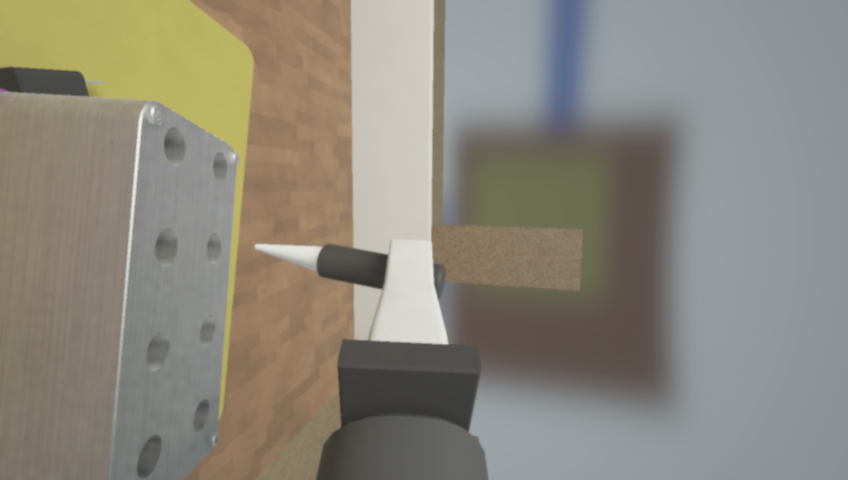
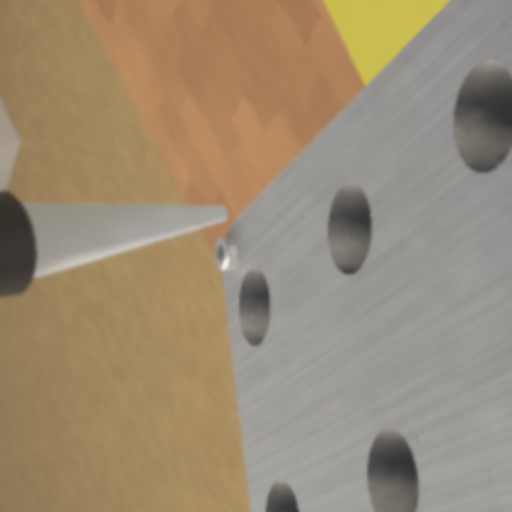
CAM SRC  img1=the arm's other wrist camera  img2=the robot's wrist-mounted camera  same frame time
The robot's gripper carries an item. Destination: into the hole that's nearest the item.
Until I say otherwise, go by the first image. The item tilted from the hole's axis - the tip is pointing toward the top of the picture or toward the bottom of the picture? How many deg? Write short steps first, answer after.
Tip at (256, 246)
50 mm back along its center line: (360, 267)
If it were straight, that would be at (368, 252)
The difference has a component of 14.7 px toward the bottom of the picture
At about 2.32 px/mm, that's 14.7 / 2.32 = 6.3 mm
Its rear end leans asin(6.3 / 50) = 7° that way, so its tip points toward the top of the picture
So: up, 7 degrees

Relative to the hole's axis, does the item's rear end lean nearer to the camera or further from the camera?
nearer

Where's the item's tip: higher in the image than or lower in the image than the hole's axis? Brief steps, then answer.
Tip at (256, 246), hole at (214, 248)
Gap along the axis ≈ 17.5 mm
Pushed straight in, it lands at (216, 244)
Its miss has a component of 3.8 px toward the top of the picture
Scale that way ≈ 2.27 px/mm
Offset = 3.8 / 2.27 = 1.7 mm
So: higher
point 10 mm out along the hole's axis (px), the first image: (237, 249)
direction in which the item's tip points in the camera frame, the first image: [-0.96, -0.16, 0.23]
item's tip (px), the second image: (223, 212)
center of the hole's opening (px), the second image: (349, 228)
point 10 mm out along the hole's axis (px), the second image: (280, 225)
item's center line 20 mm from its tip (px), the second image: (99, 230)
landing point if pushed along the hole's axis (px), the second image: (341, 218)

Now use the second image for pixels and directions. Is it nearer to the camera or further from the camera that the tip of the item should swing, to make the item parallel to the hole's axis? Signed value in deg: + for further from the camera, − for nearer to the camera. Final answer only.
-12
